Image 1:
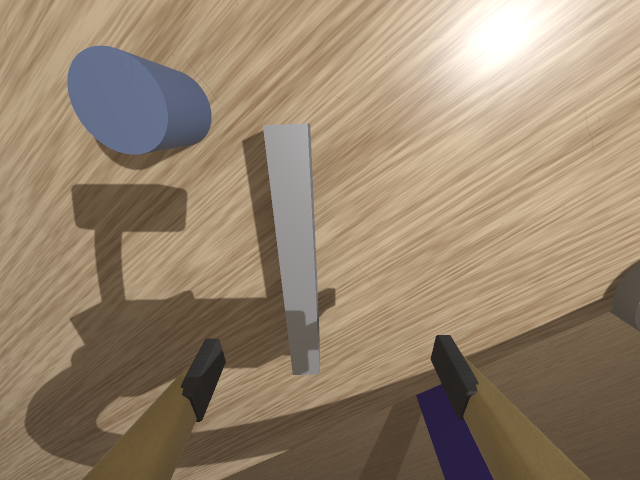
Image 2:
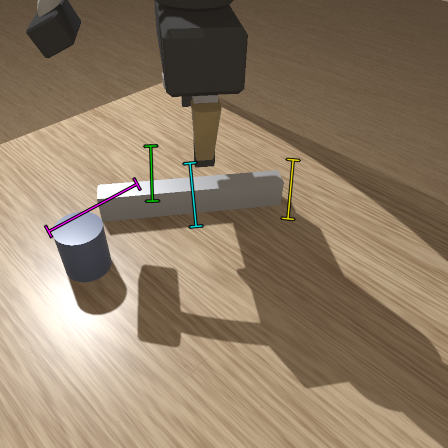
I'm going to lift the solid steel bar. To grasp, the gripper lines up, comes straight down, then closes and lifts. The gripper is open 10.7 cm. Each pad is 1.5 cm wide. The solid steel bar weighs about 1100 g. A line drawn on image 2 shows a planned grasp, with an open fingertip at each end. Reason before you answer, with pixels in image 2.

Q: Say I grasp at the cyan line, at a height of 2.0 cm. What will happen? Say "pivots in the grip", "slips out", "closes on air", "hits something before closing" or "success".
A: Open fingertips: (189, 163) and (196, 226)
Way in: clear.
The fingers overlap it by 1.1 cm from their tips.
Width at the pads: 2.3 cm
Once gripped, the pads press on it head-on.
Weight: about 1100 g
Center of mass: (192, 195), 0.1 cm horizontally from the middle of where it's gripped
The pads can hold that.
Answer: success
